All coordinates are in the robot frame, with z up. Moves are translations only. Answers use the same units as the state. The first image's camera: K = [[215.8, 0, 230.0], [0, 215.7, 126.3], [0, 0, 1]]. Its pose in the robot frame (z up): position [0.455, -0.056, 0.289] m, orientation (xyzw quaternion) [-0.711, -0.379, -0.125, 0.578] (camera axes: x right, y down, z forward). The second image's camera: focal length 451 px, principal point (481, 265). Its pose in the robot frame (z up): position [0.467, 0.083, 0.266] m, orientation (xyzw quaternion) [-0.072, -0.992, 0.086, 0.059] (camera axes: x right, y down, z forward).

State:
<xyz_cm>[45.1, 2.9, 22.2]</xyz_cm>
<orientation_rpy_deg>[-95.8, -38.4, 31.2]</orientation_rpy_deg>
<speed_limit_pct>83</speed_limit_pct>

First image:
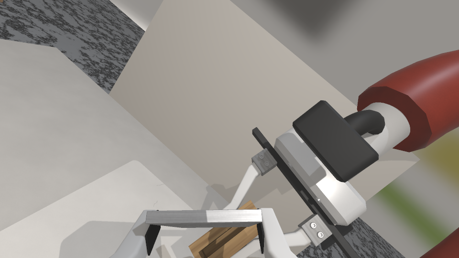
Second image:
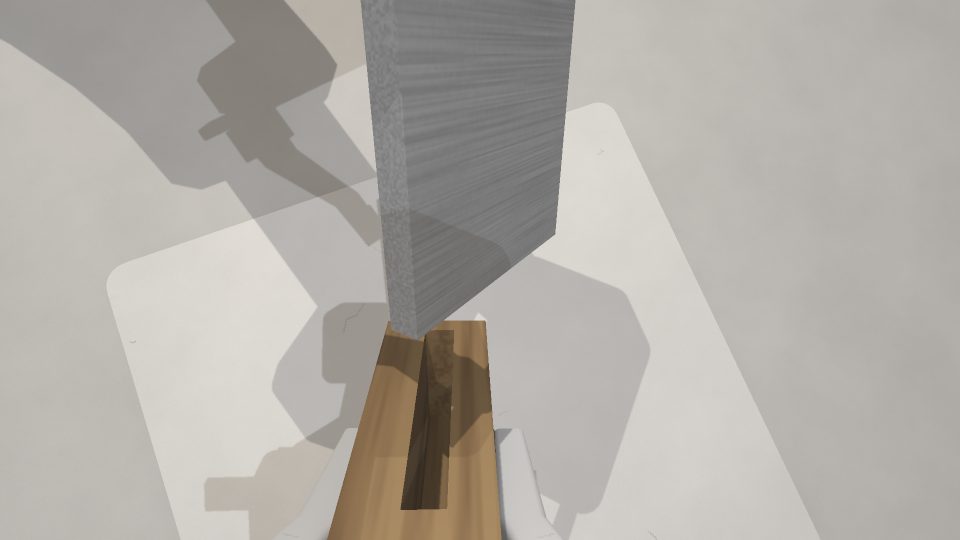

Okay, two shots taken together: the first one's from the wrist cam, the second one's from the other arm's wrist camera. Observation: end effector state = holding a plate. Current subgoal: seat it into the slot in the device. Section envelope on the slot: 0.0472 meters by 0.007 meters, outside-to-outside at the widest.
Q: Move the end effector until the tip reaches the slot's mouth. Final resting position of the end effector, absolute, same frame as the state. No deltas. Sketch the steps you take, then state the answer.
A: Now at [45.1, 2.9, 22.2]
Move by [1.3, 2.1, -1.6]
x: 45.1 + 1.3 = 46.4
y: 2.9 + 2.1 = 5.0
z: 22.2 - 1.6 = 20.6
So: [46.4, 5.0, 20.6]
